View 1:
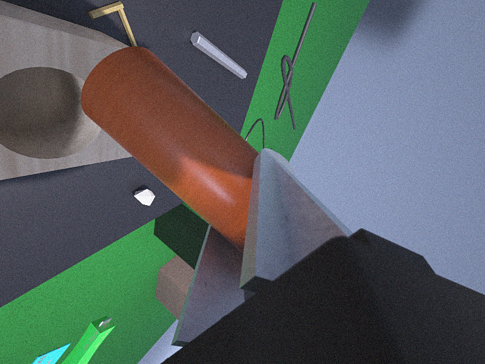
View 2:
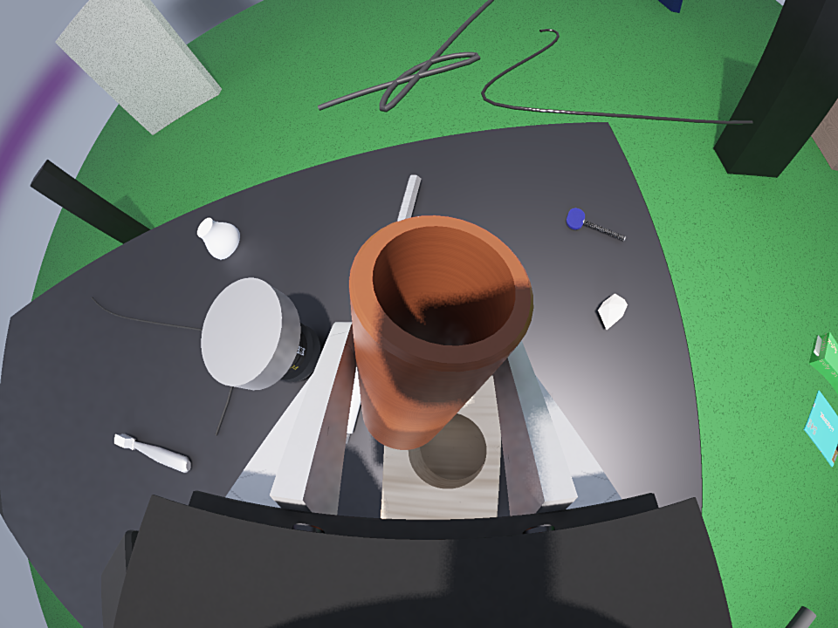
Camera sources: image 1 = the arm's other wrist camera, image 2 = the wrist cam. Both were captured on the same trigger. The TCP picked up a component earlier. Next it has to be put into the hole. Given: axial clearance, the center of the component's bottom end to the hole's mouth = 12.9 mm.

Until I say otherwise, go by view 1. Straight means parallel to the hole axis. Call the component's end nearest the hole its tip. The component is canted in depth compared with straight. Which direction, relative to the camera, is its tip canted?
Toward the camera
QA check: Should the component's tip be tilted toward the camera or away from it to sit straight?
The tip should be tilted 22.5° away from the camera.
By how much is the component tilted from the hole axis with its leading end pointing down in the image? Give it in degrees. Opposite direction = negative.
-7.4
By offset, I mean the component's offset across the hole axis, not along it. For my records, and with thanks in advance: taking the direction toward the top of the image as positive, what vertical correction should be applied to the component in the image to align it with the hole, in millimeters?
-26 mm
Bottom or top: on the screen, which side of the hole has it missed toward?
top
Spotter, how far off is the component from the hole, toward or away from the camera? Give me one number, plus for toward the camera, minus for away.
-4 mm
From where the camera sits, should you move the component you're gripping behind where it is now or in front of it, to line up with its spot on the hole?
In front
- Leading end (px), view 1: (124, 88)
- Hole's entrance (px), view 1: (54, 117)
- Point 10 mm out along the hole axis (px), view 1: (68, 128)
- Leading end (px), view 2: (403, 409)
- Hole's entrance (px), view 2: (446, 450)
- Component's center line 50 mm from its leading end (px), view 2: (416, 369)
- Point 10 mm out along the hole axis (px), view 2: (443, 452)
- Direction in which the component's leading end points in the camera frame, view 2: [-0.14, 0.49, 0.86]
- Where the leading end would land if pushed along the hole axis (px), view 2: (410, 410)
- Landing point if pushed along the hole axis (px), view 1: (105, 76)
